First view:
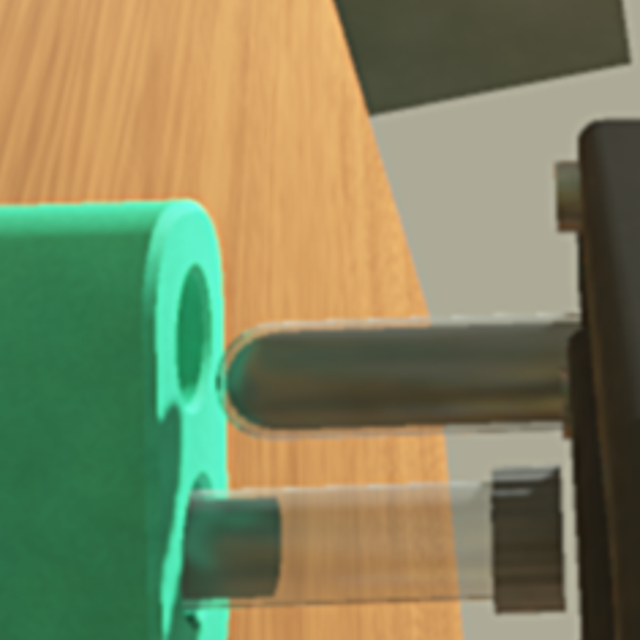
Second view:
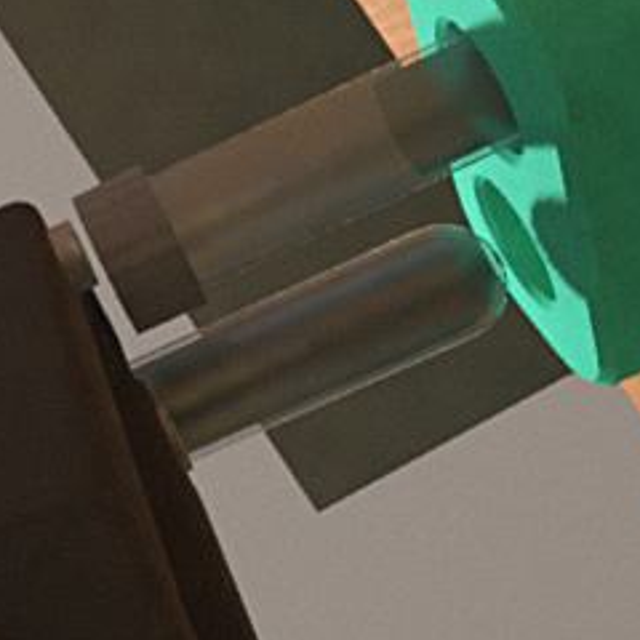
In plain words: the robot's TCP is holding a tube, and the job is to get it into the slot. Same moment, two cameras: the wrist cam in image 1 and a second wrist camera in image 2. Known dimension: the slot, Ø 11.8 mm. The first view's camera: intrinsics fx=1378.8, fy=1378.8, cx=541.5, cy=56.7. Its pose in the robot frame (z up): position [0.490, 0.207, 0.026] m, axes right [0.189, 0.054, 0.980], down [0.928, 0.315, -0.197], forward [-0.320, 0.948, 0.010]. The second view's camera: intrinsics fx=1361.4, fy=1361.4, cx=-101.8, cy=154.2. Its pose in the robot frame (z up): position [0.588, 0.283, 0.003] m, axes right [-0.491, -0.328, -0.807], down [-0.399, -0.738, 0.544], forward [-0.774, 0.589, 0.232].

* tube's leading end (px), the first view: (217, 382)
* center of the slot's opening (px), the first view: (195, 337)
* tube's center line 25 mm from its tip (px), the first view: (509, 373)
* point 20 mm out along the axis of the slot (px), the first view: (421, 330)
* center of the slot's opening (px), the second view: (513, 242)
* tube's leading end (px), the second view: (498, 258)
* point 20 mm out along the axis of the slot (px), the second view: (297, 339)
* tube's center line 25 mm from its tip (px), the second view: (220, 384)
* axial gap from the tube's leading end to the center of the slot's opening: 3 mm
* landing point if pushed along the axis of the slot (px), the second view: (530, 244)
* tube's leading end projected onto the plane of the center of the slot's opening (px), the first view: (185, 383)
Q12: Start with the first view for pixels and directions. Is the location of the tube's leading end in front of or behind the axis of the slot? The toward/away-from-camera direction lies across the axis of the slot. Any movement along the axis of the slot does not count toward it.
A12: in front
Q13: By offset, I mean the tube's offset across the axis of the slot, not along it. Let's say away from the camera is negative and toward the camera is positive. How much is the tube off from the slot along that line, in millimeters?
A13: +3 mm
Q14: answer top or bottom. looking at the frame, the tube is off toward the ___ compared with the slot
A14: bottom
